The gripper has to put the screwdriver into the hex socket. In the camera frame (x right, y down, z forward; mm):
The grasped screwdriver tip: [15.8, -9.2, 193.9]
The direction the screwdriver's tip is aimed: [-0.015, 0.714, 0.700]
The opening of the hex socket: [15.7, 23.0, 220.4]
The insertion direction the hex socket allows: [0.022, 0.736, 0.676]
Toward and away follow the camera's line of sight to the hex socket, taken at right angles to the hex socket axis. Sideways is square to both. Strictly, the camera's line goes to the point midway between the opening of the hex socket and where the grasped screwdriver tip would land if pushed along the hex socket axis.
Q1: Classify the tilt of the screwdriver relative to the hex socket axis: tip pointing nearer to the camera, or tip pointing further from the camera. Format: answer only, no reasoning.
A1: Further

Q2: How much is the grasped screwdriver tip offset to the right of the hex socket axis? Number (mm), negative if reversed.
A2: 0.8

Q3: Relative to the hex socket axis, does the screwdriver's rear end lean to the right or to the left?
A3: Right

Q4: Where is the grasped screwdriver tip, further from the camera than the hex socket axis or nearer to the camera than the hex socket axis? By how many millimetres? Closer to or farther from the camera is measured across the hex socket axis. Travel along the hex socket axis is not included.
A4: Further, 2.3 mm
